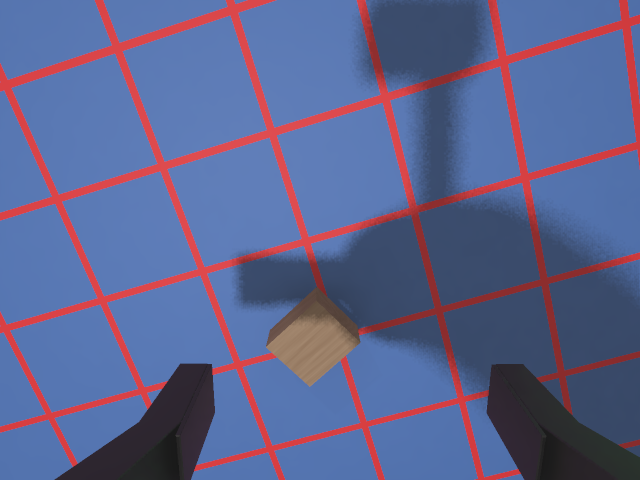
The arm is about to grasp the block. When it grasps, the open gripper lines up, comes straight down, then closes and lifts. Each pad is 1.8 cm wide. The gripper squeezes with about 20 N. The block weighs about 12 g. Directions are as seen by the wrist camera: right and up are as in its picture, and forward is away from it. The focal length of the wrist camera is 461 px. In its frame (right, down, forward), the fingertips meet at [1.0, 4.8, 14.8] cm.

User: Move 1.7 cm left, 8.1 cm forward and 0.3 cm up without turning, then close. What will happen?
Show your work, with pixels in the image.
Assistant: Open fingertips: [217, 328] and [394, 328]
Their height above the table: 1.2 cm
Way in: clear.
The fingers overlap it by 0.7 cm from their tips.
Width at the pads: 4.5 cm
Once gripped, the pads press on it head-on.
Weight: about 12 g
Center of mass: [313, 336], 0.5 cm horizontally from the middle of where it's gripped
The pads can hold that.
Answer: It's held firmly, and lifts cleanly.

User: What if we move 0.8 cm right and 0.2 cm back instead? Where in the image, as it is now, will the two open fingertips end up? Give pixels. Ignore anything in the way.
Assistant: [237, 389] and [515, 390]

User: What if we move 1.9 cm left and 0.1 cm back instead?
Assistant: [152, 389] and [429, 389]

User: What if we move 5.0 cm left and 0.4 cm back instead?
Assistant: [50, 392] and [334, 393]

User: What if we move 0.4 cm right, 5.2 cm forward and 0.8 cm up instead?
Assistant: [250, 330] and [454, 330]
